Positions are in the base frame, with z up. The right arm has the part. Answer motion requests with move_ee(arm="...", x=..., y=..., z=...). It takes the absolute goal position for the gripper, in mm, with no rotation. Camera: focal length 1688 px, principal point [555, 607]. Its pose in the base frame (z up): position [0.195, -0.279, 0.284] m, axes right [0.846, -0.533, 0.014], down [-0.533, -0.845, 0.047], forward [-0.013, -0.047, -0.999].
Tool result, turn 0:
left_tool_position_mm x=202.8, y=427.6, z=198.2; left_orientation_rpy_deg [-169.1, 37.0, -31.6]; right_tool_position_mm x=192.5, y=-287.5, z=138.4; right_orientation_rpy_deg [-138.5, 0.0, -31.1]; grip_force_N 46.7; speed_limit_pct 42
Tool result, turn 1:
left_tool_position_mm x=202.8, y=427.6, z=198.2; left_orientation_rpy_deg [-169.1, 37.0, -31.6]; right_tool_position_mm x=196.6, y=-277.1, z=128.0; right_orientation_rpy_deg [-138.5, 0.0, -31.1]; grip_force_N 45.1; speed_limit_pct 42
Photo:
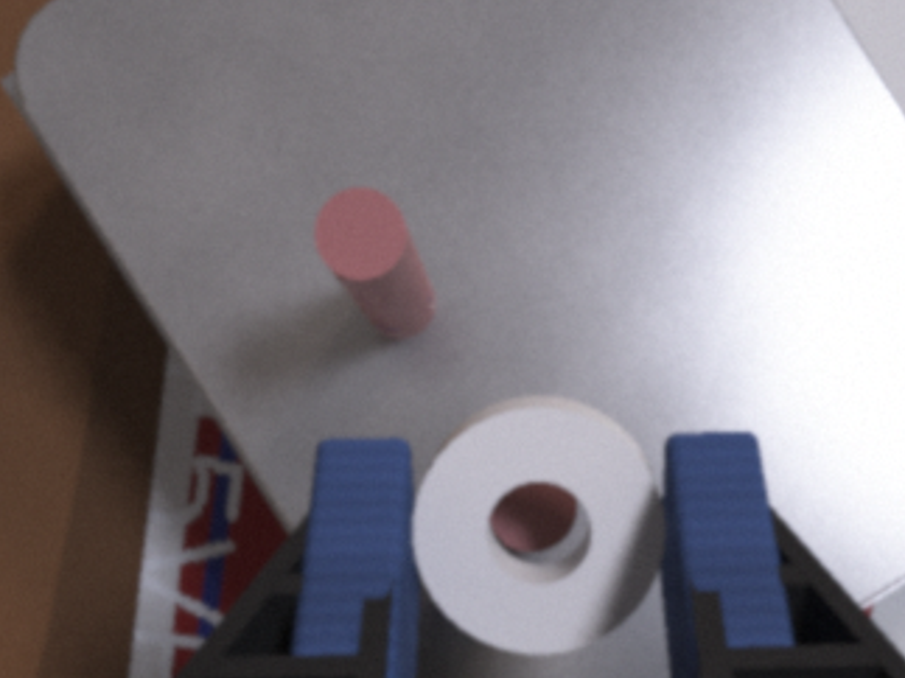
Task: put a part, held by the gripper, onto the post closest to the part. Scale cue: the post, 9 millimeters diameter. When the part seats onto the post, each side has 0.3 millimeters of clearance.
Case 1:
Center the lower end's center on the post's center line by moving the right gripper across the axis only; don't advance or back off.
move_ee(arm="right", x=196.5, y=-276.0, z=128.0)
